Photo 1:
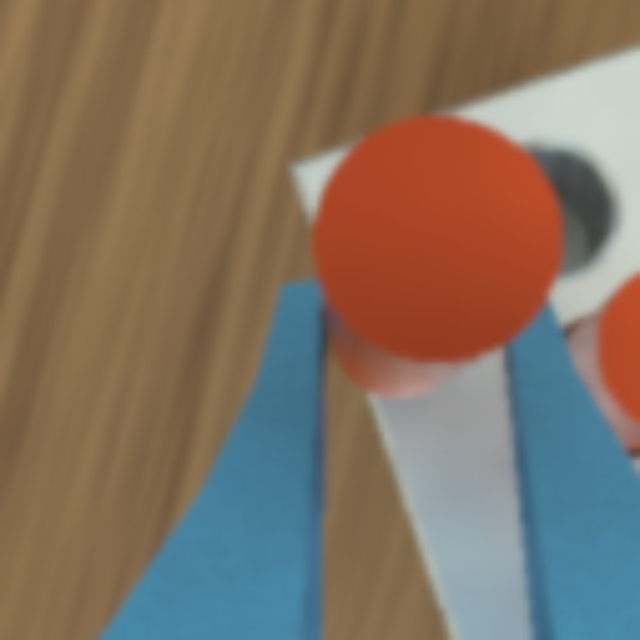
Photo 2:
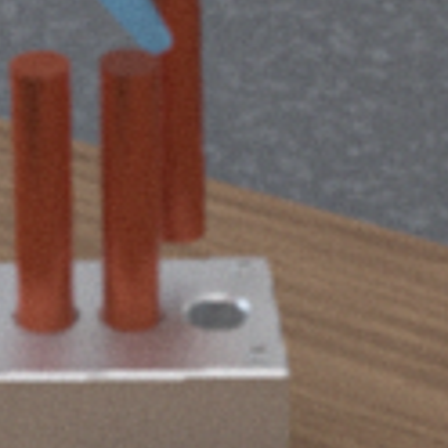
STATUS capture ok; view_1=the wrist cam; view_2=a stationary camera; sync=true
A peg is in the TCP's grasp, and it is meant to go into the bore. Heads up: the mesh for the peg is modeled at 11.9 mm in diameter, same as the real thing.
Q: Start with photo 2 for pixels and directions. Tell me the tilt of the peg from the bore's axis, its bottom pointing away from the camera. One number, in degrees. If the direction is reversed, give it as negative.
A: 2

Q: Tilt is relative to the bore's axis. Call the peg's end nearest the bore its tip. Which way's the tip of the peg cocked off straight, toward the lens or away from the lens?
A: Away

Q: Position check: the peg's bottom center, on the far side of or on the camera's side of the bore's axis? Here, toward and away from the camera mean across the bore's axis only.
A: Far side

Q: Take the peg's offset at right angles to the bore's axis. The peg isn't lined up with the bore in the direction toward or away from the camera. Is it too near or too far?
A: Too far

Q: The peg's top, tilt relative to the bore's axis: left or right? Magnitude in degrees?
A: Left, 2°

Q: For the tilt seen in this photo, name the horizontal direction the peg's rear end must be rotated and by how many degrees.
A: Right, 2°

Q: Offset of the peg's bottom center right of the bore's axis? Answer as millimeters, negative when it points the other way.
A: -8

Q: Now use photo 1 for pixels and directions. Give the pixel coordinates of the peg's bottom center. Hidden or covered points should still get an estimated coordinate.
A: [396, 331]

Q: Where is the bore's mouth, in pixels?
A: [547, 211]

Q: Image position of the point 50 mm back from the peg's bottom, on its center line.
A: [413, 293]

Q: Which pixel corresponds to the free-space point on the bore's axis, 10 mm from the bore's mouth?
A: [553, 197]

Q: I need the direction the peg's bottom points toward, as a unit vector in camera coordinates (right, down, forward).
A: [0.04, 0.13, 0.99]

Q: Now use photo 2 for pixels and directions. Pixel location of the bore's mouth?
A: [216, 312]

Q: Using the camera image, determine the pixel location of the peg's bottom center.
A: [177, 229]

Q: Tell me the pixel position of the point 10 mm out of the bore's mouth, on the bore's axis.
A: [217, 269]

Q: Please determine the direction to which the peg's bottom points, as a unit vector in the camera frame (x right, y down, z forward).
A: [0.08, 0.89, 0.44]

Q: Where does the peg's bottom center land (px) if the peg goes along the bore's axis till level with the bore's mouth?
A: [177, 268]

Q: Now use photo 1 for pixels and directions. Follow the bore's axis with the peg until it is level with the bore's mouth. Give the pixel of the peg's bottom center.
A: [397, 338]

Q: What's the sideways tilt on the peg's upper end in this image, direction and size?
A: Right, 2°
